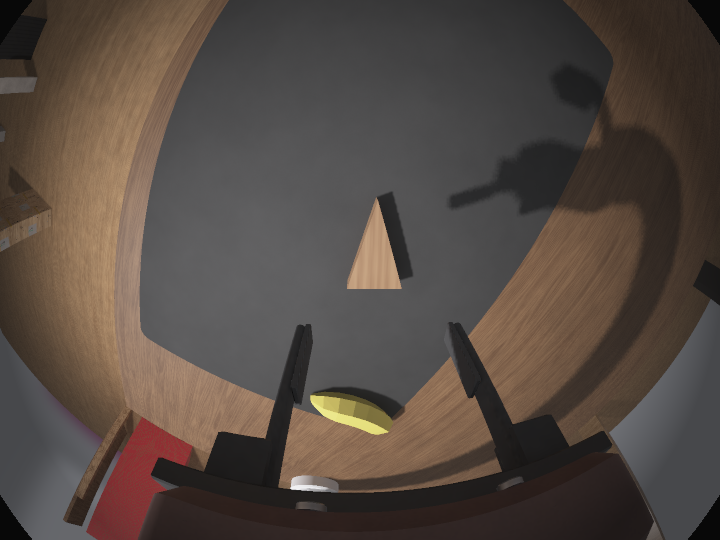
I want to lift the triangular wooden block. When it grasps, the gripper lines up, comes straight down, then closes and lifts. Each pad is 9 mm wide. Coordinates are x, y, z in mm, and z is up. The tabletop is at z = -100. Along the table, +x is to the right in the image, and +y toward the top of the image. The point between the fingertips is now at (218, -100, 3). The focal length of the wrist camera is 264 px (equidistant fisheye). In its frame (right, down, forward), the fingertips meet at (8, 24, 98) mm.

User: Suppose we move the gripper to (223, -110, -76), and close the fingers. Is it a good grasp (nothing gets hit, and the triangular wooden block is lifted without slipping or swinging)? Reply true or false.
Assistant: false

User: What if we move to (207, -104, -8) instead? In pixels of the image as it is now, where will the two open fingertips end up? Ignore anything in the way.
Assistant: (292, 324) and (413, 324)

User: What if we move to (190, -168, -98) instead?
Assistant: (302, 323) and (364, 323)

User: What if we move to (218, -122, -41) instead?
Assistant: (326, 316) and (417, 315)

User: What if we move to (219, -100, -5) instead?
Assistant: (316, 321) and (441, 319)

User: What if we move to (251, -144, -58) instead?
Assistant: (381, 328) and (455, 325)

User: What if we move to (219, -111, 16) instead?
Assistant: (313, 377) and (450, 373)

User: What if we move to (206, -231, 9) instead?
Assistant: (317, 476) and (390, 476)

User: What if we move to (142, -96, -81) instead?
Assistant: (225, 250) and (294, 249)
